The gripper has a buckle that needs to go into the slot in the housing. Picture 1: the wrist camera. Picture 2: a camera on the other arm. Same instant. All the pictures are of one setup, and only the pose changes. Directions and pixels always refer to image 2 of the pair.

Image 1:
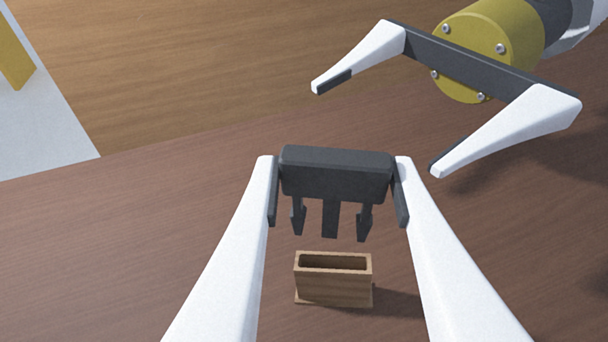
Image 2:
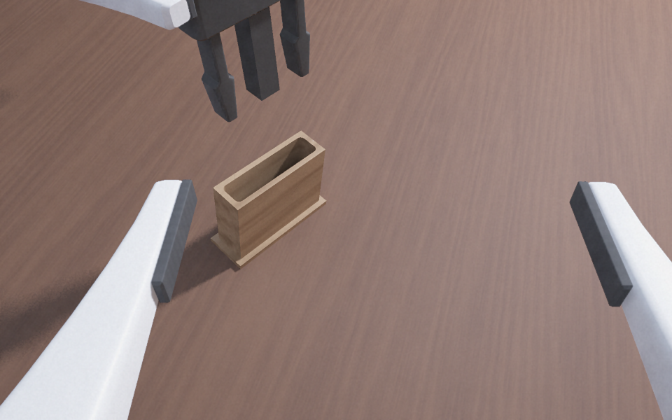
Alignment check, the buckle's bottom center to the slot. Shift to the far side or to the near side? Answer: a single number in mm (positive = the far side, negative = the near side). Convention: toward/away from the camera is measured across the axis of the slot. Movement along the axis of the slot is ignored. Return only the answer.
-3.6
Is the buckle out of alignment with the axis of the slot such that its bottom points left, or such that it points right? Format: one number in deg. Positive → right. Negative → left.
7
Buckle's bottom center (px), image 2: (263, 91)

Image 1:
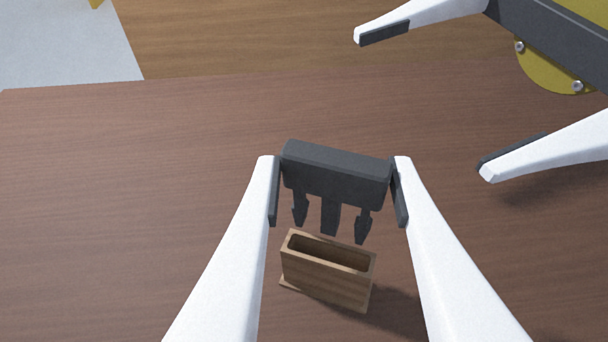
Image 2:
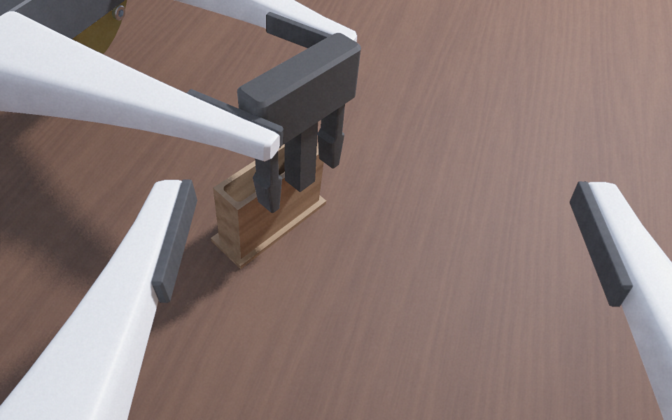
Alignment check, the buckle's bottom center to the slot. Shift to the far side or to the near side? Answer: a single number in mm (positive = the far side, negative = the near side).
5.7
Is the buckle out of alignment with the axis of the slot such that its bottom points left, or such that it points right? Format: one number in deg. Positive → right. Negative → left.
2
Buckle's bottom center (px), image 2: (299, 181)

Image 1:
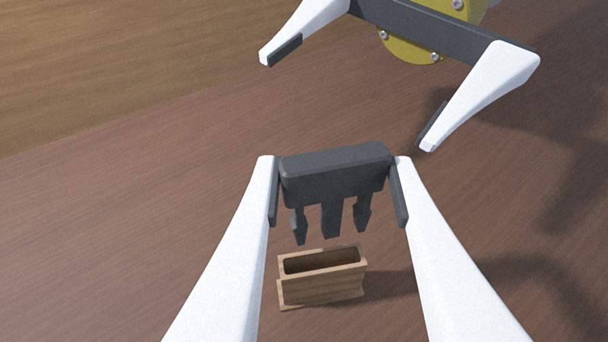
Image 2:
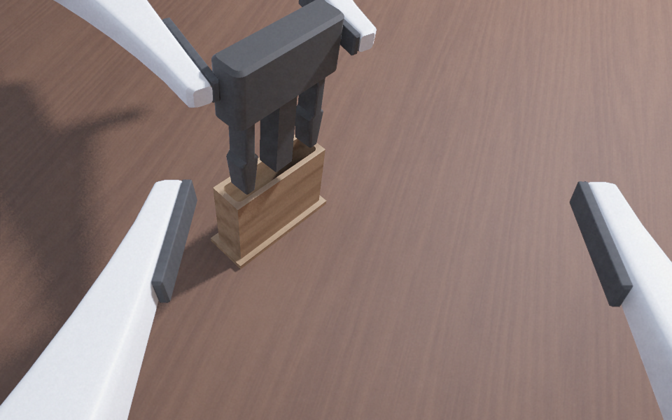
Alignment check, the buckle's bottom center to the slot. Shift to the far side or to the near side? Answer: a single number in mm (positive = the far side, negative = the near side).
7.6
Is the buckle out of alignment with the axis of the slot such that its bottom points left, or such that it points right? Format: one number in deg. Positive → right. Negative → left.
-1
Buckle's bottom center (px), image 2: (275, 161)
